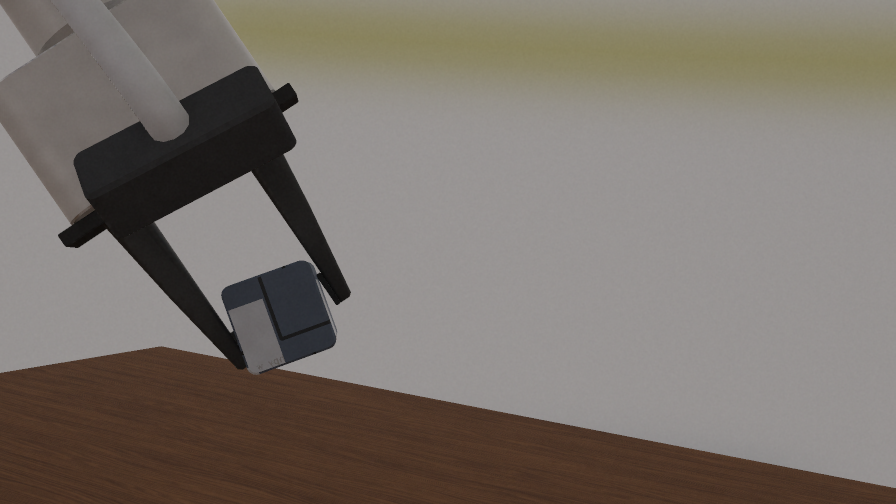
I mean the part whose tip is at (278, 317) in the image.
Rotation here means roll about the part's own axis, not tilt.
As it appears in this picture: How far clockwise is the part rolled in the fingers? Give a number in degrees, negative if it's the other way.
15

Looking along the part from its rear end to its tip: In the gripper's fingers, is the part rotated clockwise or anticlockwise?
anticlockwise
